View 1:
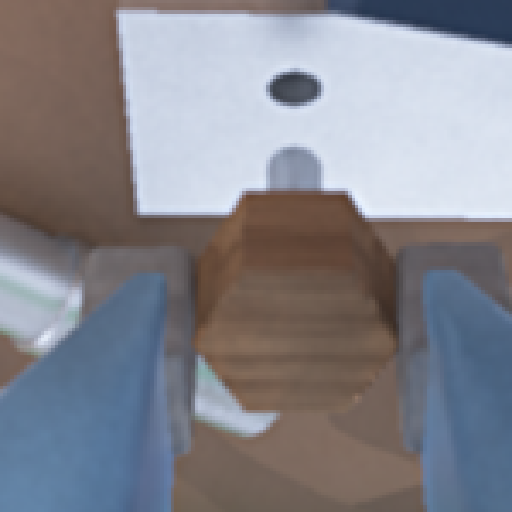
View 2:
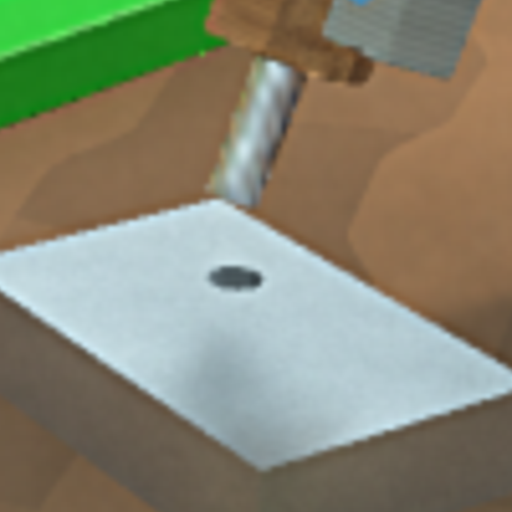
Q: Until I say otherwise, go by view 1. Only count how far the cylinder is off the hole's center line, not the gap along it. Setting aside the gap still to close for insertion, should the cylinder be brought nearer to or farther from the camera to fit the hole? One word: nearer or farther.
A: nearer
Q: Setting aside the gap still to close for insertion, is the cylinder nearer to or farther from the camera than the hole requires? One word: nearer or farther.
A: farther
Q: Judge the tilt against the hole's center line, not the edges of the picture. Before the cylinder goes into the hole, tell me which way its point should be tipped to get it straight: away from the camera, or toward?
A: Toward
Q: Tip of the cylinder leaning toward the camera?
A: No
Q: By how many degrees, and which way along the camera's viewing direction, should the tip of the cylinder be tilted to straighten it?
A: 22° toward the camera
